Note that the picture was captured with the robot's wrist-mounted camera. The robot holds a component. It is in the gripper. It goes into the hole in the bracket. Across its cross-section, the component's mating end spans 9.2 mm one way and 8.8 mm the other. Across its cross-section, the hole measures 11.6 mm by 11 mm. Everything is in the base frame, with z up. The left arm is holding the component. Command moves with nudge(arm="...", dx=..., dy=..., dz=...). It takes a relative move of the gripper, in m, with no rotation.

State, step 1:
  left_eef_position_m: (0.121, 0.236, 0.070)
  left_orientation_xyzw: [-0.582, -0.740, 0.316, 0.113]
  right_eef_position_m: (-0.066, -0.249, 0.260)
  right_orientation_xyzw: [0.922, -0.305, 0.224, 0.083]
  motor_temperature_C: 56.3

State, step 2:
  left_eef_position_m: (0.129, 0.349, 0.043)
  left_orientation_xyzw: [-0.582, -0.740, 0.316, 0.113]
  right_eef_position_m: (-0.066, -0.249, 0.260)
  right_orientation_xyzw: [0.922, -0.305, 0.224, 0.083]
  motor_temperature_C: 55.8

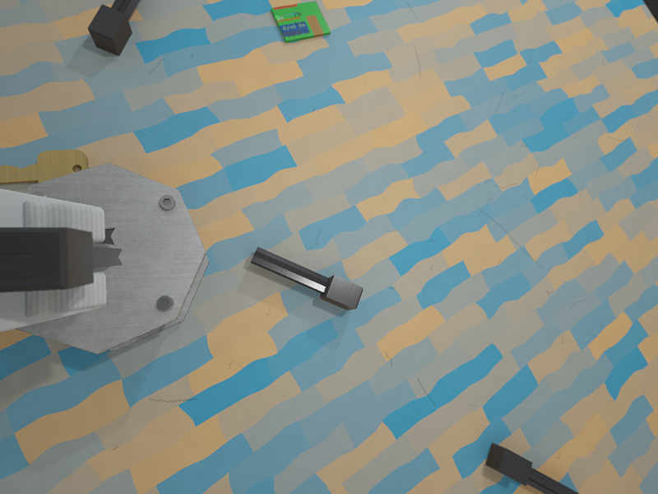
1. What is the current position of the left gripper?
(0.129, 0.349, 0.043)

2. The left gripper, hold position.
nudge(arm="left", dx=0.000, dy=0.000, dz=0.000)
